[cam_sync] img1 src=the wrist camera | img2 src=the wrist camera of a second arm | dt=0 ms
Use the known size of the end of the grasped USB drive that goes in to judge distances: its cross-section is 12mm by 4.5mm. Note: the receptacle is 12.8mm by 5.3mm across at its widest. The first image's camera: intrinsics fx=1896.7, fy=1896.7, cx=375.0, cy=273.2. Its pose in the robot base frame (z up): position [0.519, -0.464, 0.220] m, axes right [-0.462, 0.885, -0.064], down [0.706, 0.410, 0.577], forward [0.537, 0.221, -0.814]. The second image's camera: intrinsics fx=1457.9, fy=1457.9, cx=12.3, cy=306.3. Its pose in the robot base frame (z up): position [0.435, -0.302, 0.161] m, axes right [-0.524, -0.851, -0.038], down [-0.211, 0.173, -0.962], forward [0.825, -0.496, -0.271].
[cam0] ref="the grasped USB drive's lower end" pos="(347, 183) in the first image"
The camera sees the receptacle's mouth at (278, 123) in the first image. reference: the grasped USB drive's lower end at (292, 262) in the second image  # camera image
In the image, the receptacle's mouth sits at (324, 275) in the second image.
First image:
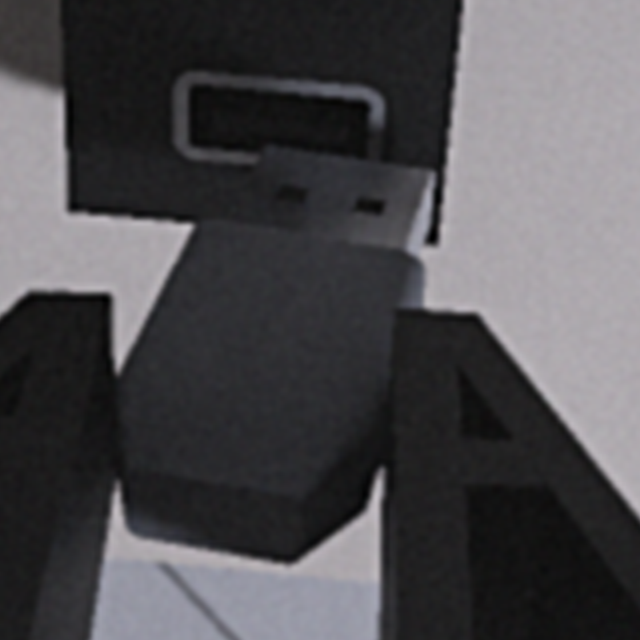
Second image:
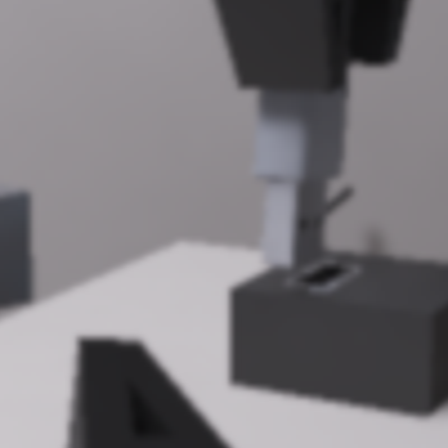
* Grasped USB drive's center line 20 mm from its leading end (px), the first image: (277, 355)
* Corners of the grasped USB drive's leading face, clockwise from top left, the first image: (264, 142), (435, 169), (430, 223), (263, 197)
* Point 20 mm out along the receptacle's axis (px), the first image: (243, 290)
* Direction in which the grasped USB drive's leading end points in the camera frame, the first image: [0.20, -0.56, 0.80]
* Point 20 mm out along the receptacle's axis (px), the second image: (327, 138)
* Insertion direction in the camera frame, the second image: [0.04, 0.96, 0.27]
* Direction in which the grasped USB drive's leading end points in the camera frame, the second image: [-0.04, 0.99, 0.16]
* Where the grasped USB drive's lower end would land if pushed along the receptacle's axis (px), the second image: (292, 281)
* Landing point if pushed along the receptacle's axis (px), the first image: (350, 161)

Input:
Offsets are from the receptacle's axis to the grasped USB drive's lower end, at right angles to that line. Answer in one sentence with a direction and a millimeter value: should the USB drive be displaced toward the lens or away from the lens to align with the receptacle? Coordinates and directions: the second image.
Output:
It should be displaced 4 mm away from the lens.

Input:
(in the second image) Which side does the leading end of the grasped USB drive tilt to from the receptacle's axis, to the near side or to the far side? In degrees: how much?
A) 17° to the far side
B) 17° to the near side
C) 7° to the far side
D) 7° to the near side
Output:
D

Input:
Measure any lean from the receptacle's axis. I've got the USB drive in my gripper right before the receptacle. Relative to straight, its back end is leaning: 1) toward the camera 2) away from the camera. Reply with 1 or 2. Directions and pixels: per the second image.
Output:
2

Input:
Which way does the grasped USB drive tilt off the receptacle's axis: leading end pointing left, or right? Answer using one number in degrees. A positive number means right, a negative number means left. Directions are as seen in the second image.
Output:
-3

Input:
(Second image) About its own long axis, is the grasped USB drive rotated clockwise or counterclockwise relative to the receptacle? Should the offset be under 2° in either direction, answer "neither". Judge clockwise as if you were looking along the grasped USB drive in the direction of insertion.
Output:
neither

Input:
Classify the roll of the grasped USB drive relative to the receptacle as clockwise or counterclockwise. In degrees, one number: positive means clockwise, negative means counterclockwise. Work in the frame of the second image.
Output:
-1

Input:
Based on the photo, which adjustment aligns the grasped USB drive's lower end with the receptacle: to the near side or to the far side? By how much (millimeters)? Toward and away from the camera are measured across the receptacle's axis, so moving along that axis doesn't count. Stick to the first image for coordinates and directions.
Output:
2 mm to the near side
